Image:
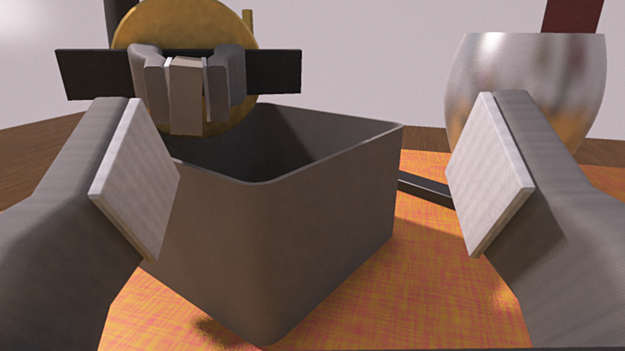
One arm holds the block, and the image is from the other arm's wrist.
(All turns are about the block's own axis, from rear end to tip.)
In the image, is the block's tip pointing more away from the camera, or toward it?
Toward

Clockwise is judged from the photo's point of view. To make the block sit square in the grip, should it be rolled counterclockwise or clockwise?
Counterclockwise

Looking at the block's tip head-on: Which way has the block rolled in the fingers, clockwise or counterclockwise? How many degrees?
Clockwise, 6°

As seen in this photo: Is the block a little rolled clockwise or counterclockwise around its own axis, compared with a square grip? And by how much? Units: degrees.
Clockwise, 6°

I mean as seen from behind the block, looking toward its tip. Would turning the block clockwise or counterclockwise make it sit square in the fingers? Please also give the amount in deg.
Clockwise, 6°
